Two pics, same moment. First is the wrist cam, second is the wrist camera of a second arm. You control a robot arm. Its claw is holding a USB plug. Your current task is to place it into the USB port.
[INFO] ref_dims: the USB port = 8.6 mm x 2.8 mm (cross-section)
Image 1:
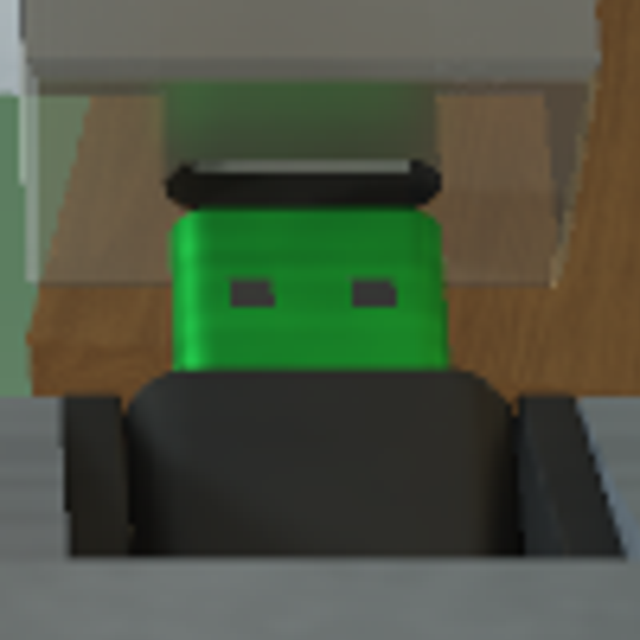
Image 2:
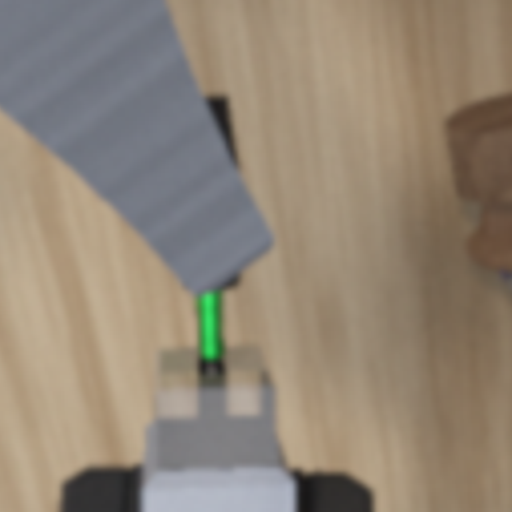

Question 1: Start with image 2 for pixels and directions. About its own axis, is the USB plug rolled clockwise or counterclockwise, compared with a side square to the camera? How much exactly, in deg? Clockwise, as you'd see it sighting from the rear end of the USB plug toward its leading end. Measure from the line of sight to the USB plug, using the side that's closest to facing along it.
counterclockwise, 2 degrees
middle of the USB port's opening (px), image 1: [303, 185]
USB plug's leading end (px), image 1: [305, 227]
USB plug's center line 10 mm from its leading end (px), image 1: [319, 503]
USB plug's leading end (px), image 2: [210, 349]
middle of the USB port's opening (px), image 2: [211, 365]
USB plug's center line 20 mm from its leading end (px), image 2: [205, 145]
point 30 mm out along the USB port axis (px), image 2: [202, 52]
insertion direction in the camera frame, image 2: [0.03, 0.96, 0.28]
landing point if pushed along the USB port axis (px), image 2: [211, 365]
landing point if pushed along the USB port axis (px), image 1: [303, 185]
